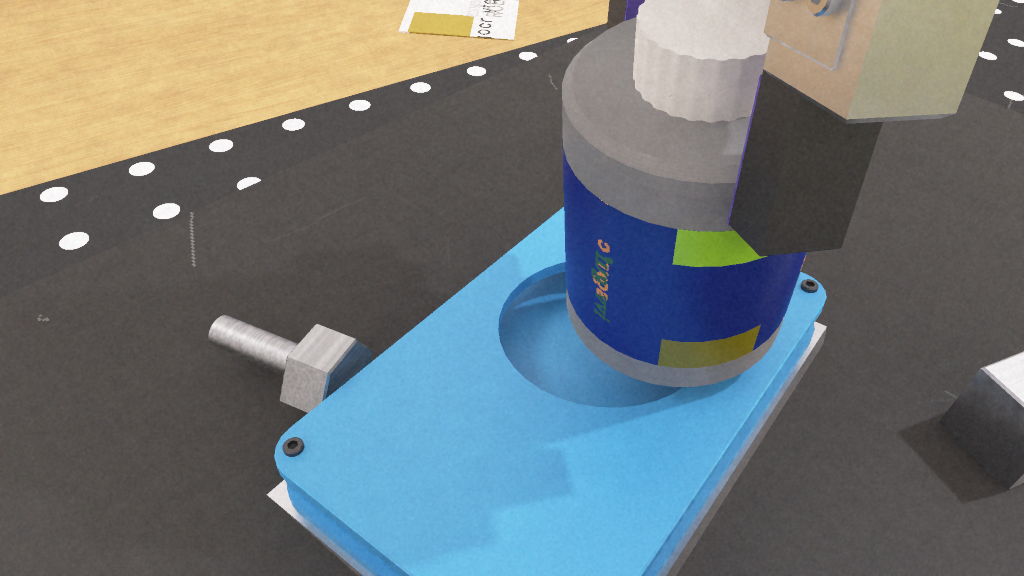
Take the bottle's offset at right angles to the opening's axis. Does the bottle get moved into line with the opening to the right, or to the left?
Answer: left
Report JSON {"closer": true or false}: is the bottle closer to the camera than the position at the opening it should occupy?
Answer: {"closer": false}
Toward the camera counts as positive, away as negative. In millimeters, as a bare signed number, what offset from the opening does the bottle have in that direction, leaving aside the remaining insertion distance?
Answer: -4.7
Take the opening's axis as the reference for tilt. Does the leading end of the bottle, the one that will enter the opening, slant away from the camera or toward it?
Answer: away
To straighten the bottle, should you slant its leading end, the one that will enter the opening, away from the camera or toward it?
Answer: toward
